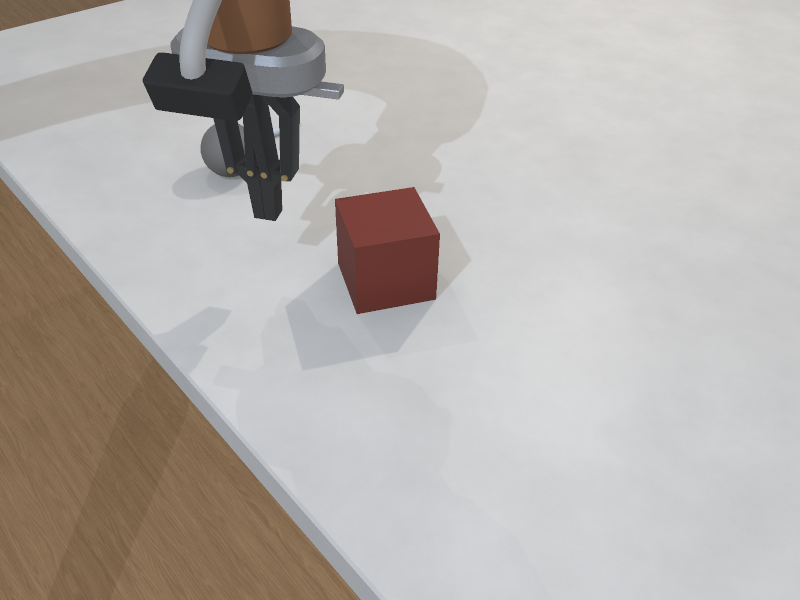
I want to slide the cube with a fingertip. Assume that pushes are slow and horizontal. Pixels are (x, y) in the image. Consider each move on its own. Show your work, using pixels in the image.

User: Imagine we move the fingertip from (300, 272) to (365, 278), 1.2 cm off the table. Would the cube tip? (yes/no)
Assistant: Center of mass: (385, 249)
The push is 1.2 cm up, and the edge of the base is 3.2 cm past the center of mass.
Tipping takes table friction over about 2.7, and most tables have less.
Answer: no

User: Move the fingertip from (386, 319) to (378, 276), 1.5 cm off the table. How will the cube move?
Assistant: Center of mass: (385, 249)
Looking along the push, its line passes 0.7 cm left of the center of mass.
Pushing on the left turns it clockwise.
Answer: It slides, and turns clockwise by about 30° (seen from above).

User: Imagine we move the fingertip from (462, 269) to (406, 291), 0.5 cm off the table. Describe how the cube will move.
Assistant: Center of mass: (385, 249)
Looking along the push, its line passes 2.4 cm left of the center of mass.
Pushing on the left turns it clockwise.
Answer: It slides, and turns clockwise by about 35° (seen from above).

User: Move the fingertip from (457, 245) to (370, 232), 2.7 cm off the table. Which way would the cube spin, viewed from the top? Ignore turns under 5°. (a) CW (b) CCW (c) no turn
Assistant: Center of mass: (385, 249)
Looking along the push, its line passes 2.4 cm right of the center of mass.
Pushing on the right turns it counterclockwise.
Answer: b

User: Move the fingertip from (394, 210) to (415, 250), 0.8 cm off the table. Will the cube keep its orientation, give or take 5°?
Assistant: Center of mass: (385, 249)
Looking along the push, its line passes 3.0 cm left of the center of mass.
Pushing on the left turns it clockwise.
Answer: No.
